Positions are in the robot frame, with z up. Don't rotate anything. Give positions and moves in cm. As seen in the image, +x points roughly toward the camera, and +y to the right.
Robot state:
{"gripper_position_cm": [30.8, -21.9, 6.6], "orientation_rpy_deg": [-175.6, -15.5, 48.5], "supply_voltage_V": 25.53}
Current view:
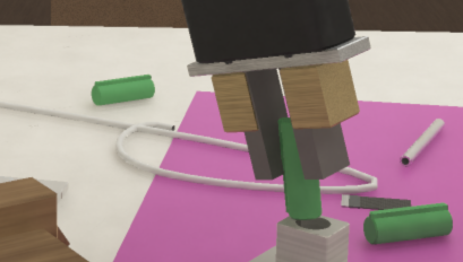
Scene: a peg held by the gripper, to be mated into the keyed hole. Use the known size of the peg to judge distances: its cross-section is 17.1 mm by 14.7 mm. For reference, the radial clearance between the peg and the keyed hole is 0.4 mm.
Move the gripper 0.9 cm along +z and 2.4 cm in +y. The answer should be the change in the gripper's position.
[0.0, 2.4, 0.9]
